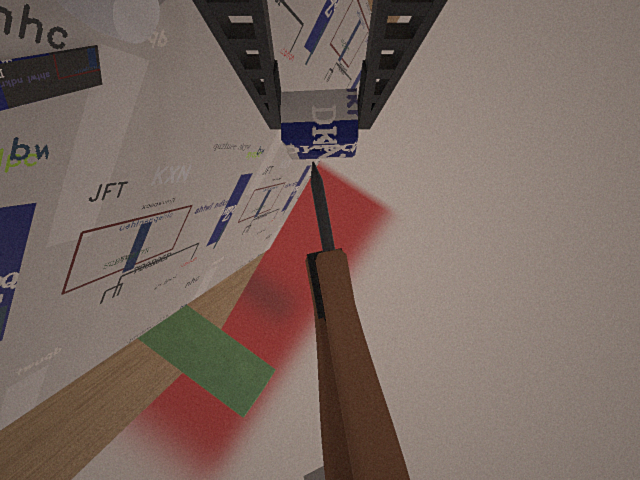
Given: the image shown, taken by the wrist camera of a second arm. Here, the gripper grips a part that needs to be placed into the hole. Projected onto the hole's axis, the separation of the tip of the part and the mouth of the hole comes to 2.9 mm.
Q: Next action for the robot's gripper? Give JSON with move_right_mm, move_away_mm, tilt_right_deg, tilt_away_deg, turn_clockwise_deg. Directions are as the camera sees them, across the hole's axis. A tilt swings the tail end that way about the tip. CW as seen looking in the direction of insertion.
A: {"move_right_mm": 1.3, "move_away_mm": -1.1, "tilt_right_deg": -9, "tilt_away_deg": -5, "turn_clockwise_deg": 0}

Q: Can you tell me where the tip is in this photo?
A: x=313, y=161

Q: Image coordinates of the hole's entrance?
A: x=316, y=151

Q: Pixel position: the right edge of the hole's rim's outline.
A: x=323, y=151

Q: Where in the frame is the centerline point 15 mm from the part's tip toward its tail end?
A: x=321, y=206

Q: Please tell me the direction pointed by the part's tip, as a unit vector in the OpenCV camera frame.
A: [-0.18, -0.98, -0.04]

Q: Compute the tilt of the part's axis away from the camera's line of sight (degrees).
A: 79

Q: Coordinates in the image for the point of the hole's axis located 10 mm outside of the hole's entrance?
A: x=317, y=182

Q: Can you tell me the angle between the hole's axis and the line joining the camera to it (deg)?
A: 73

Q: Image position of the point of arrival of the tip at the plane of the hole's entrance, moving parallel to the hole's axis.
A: x=312, y=153

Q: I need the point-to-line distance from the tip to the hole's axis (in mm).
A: 2
